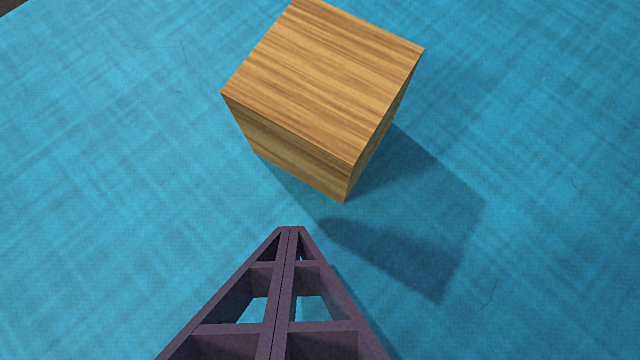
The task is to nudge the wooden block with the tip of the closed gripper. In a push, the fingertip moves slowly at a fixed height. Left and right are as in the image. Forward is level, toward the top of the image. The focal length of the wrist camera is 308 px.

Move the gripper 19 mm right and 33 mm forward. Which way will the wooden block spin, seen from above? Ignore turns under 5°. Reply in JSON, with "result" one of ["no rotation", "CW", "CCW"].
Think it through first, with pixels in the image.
The push goes from (291, 238) to (347, 146).
In the image, it goes mostly up.
The center of mass is at (324, 110). Projected to the push's height, it's at (324, 124).
The push's line passes right of the center of mass.
Pushing up, right of the center of mass, turns it counterclockwise.
Answer: {"result": "CCW"}

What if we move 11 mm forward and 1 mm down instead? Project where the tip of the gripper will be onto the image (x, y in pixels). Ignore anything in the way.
(292, 205)

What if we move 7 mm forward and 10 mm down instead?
(294, 221)
